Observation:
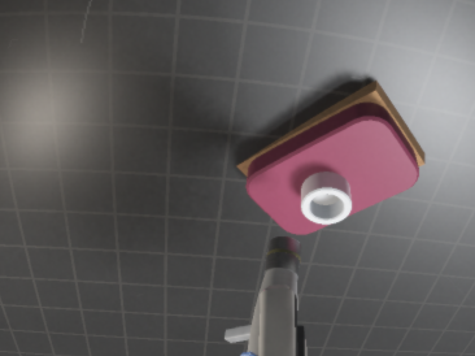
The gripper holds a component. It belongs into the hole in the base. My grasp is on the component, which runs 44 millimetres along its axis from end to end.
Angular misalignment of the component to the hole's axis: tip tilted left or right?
Right
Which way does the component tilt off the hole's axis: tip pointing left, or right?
Right
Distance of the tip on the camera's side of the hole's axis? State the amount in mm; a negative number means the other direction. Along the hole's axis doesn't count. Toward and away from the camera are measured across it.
-1.4
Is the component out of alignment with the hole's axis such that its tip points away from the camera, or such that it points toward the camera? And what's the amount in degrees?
11° toward
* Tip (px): (285, 244)
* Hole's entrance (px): (326, 207)
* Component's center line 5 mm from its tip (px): (282, 263)
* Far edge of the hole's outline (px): (326, 219)
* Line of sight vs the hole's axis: 44°
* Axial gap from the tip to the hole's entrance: 11.2 mm
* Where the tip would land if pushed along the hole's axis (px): (286, 212)
